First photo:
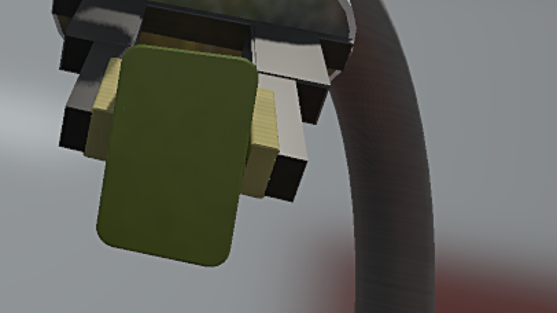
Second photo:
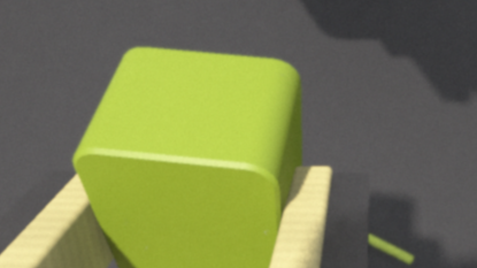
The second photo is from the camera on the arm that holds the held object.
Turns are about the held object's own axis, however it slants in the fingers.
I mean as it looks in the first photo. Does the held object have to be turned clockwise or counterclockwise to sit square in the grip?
clockwise
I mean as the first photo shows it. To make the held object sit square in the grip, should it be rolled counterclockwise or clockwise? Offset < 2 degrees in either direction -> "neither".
clockwise
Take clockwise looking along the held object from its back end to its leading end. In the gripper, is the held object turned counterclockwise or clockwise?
clockwise
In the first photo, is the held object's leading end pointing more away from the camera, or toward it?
toward
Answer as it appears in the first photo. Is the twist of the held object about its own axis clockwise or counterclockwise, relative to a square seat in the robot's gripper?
counterclockwise
